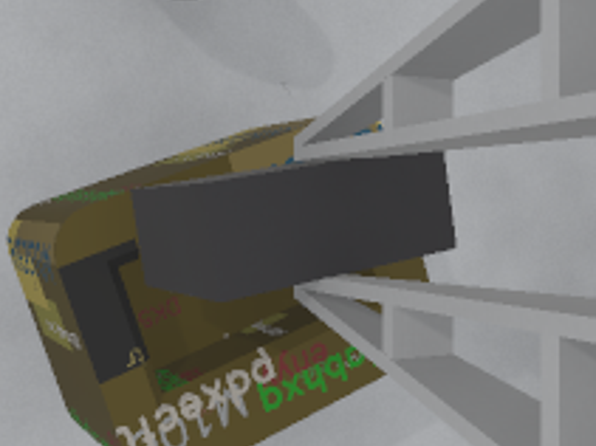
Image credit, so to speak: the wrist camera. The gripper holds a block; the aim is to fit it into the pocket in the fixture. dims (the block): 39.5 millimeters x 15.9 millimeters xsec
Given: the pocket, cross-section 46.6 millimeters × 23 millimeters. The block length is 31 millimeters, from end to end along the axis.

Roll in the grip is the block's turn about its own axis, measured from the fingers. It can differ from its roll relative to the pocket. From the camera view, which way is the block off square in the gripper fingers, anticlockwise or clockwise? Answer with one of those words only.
anticlockwise
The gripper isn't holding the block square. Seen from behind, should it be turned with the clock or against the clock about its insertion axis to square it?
It should be turned with the clock.
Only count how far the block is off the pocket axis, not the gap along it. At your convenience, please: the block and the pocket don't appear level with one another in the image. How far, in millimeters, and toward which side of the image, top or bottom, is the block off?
Toward the top, 10.6 mm
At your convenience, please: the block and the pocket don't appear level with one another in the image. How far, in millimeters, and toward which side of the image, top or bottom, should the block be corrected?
Toward the bottom, 10.6 mm
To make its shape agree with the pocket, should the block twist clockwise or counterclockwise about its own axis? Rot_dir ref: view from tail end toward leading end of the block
Counterclockwise
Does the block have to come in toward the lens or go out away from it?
out
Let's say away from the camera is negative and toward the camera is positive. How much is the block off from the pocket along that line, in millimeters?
+5.0 mm
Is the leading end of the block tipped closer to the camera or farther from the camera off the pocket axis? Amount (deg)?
Farther, 1 degree
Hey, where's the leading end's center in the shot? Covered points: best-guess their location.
[246, 217]
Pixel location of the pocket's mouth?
[263, 280]
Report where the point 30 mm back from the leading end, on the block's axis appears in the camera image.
[337, 218]
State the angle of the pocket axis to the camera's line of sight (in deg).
27 degrees
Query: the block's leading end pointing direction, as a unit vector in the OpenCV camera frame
[-0.44, 0.00, 0.90]
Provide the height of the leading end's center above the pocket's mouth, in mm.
0.4 mm
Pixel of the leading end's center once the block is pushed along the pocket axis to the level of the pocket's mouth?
[245, 217]
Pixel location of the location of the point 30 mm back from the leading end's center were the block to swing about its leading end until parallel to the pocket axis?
[338, 221]
